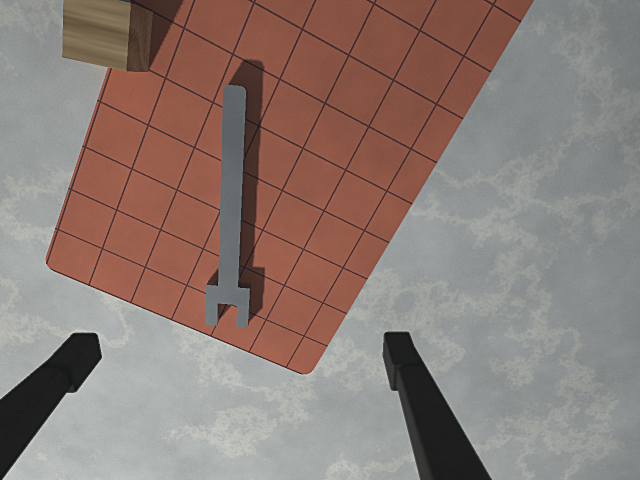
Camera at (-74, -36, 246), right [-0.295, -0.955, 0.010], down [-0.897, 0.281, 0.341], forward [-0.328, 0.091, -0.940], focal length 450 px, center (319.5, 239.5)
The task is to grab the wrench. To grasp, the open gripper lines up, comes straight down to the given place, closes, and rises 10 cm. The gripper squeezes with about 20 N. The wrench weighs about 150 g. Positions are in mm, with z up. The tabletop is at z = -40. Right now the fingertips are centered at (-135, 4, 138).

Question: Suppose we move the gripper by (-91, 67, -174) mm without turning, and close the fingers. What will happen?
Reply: The fingers miss it, and close on air.

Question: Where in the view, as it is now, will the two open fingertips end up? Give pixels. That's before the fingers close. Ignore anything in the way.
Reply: (182, 337) and (290, 336)

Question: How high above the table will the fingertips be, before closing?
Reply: 4 mm
